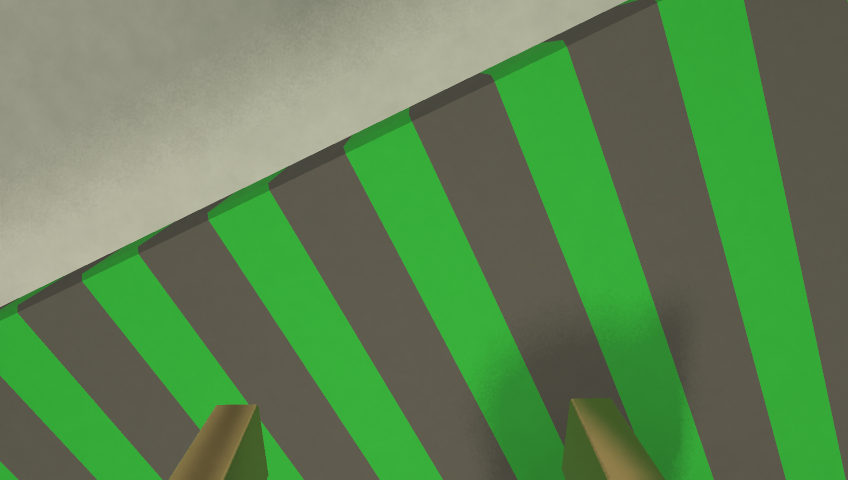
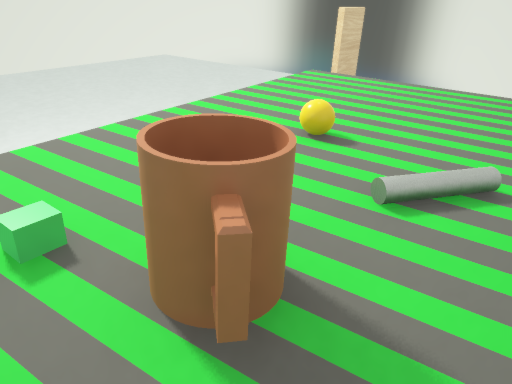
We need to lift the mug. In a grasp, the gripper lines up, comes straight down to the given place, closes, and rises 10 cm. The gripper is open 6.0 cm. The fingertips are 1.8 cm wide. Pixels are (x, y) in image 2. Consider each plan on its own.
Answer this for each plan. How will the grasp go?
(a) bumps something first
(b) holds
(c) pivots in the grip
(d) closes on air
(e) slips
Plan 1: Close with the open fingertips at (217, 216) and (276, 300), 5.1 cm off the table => b
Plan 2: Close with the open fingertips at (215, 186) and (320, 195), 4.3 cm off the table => a
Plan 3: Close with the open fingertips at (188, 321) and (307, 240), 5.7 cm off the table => e
